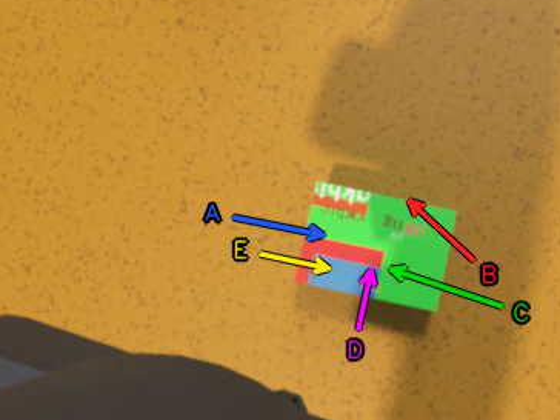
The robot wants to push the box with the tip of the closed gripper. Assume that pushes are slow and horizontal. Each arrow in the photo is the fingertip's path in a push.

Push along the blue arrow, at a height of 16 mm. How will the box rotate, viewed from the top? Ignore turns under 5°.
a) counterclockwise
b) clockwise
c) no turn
c
